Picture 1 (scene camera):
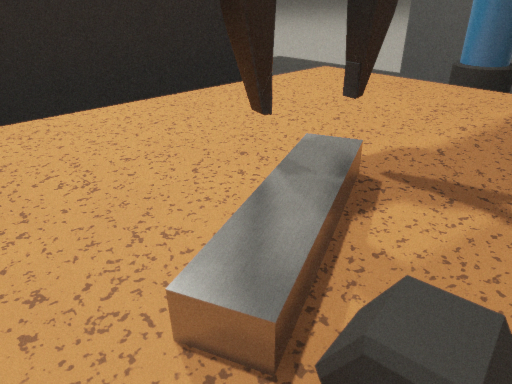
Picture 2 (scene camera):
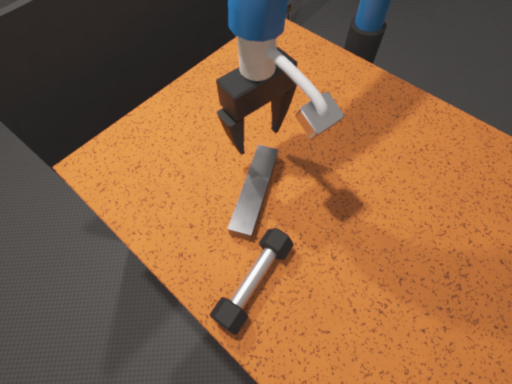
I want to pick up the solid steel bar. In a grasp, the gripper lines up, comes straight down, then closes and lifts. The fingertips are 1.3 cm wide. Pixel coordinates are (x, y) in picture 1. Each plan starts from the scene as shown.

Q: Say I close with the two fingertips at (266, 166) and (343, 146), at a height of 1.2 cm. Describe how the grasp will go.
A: It slips out as the fingers close.

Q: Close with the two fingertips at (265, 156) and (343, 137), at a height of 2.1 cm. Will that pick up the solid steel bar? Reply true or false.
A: false

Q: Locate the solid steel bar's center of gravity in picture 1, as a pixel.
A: (296, 210)
